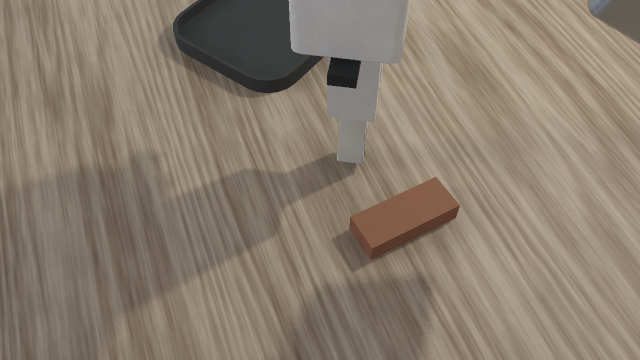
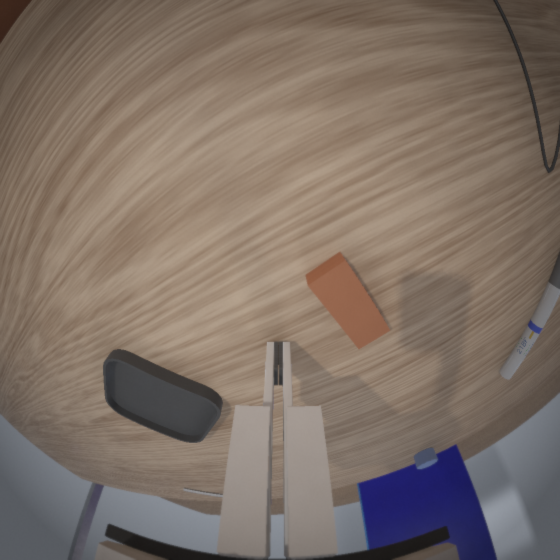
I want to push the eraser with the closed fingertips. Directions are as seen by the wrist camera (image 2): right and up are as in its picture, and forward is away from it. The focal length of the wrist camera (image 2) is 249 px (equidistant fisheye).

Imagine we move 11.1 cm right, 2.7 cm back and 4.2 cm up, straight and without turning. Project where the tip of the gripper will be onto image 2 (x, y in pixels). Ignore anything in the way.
[473, 276]

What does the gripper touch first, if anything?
The eraser
